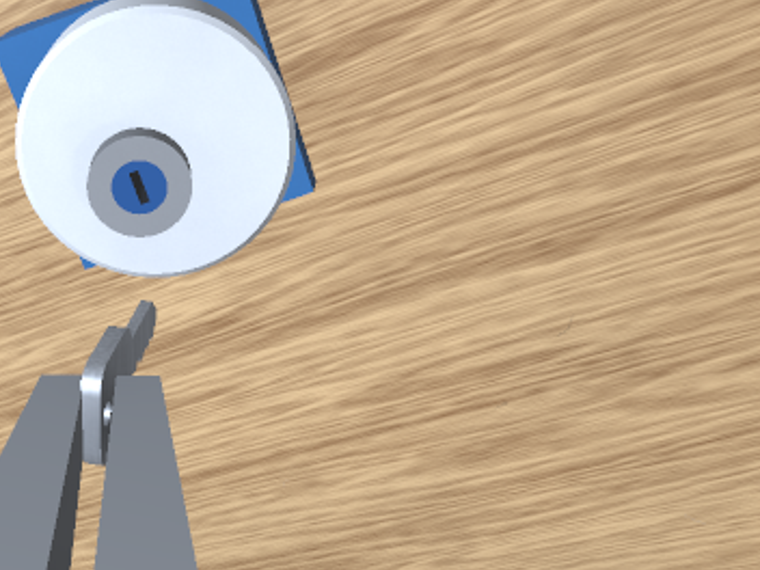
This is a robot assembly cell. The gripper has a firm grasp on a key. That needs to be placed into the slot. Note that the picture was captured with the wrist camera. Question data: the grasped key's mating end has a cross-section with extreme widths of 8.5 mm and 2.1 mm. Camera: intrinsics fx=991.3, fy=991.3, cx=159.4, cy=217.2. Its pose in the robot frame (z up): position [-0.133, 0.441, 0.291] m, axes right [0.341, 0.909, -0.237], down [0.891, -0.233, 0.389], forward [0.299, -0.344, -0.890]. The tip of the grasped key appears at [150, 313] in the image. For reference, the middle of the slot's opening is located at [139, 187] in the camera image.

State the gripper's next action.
Swing the key's rear end 13° right and 5° towards the camera, pivoting on its leading end. Turn it 21° counterclockwise, as seen from its rear end. Move the key 3.7 mm left and 2.1 mm towards the camera. Then slide it straight in.

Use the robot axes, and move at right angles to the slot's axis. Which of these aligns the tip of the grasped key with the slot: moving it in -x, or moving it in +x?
-x

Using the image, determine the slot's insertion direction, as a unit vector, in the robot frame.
[0.00, -0.25, -0.97]

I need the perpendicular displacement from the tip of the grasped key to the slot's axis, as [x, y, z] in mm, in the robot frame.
[-3.4, -2.5, 0.7]
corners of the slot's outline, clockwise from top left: [128, 173], [138, 170], [150, 201], [140, 204]
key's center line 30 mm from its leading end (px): [104, 399]
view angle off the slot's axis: 17°
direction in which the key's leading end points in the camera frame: [0.24, -0.37, 0.90]
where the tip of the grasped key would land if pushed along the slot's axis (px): [153, 196]
